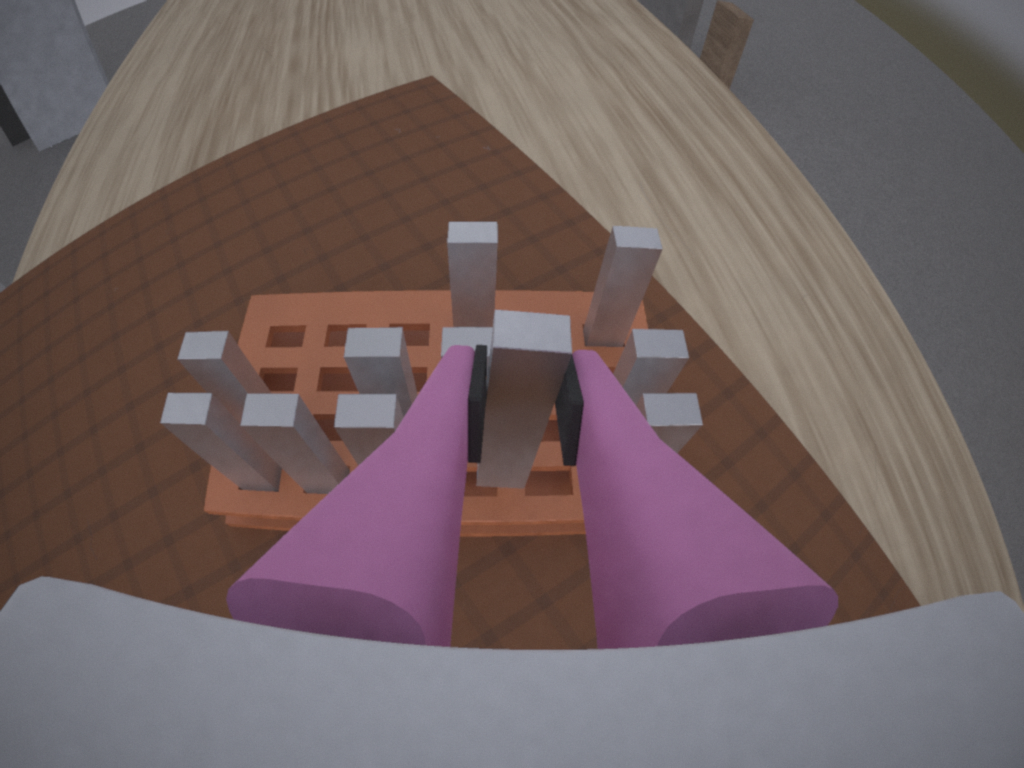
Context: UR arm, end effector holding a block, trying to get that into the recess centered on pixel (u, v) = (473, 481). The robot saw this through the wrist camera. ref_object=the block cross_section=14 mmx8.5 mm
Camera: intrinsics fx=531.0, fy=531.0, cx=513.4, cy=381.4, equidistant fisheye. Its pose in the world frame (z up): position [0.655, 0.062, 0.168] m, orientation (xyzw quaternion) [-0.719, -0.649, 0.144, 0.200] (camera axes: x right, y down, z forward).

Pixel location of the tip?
(500, 474)
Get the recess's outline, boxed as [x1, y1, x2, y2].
[448, 466, 497, 496]
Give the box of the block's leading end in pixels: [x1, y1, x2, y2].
[476, 459, 524, 488]
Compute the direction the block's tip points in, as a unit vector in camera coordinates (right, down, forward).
[-0.10, 0.51, 0.85]
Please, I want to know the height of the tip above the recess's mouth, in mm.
12.4
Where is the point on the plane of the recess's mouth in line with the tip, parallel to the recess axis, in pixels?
(499, 486)
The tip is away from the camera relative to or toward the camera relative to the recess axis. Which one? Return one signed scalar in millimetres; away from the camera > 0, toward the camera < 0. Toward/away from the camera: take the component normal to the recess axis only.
-1.3
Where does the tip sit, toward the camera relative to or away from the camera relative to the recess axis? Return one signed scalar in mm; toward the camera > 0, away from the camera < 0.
+1.3
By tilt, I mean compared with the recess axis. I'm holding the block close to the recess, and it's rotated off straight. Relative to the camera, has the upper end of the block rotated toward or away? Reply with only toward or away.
away
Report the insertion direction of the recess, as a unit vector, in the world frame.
[0.00, 0.00, -1.00]
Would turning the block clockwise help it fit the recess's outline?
No.
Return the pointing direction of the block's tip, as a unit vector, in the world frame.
[0.04, -0.05, -1.00]
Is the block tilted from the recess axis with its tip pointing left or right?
Left
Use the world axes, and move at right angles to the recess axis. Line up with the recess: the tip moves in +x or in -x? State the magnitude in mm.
2.3 mm -x
